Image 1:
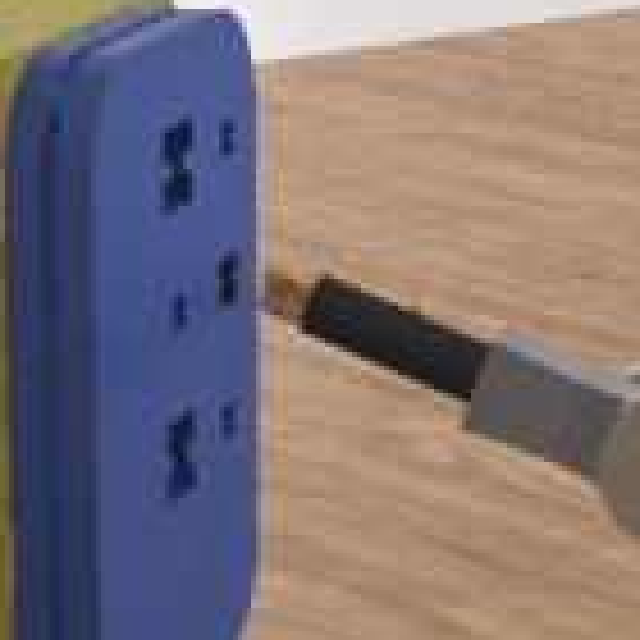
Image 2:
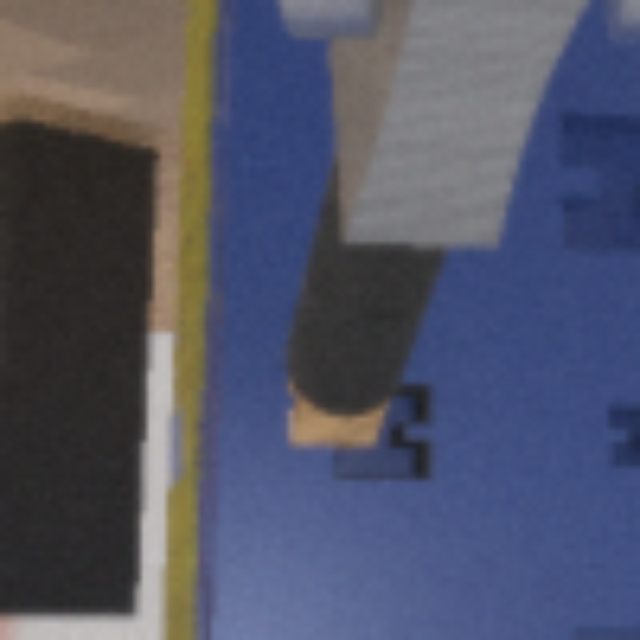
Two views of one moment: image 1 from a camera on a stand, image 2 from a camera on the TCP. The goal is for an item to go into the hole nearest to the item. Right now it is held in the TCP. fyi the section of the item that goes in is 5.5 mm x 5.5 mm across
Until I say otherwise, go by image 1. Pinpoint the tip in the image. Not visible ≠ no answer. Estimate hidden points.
(267, 283)

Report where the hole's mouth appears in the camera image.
(228, 281)

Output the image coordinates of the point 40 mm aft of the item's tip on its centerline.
(547, 404)

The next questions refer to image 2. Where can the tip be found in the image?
(330, 407)

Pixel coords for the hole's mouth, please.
(383, 431)

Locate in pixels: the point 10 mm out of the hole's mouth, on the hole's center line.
(414, 413)

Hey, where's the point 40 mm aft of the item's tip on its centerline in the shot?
(442, 39)

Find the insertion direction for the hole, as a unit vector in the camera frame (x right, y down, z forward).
[-0.23, 0.30, 0.92]

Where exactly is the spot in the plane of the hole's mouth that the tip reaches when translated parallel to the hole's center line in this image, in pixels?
(320, 414)

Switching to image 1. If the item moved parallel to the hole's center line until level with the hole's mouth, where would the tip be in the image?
(239, 281)

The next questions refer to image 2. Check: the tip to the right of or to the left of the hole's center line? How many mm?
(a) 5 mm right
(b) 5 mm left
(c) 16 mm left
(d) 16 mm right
b

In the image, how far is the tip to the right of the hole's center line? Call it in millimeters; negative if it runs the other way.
-5

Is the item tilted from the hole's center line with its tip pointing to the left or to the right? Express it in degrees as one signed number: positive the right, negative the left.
2

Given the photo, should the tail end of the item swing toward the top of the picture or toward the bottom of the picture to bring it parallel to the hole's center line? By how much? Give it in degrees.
down, 20°

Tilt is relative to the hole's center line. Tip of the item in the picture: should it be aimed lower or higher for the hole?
higher

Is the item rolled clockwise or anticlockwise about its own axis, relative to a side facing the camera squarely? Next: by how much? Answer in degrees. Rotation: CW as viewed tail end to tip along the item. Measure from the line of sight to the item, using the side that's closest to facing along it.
anticlockwise, 19°

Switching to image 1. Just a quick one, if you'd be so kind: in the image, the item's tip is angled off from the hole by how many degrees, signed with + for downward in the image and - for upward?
-19°
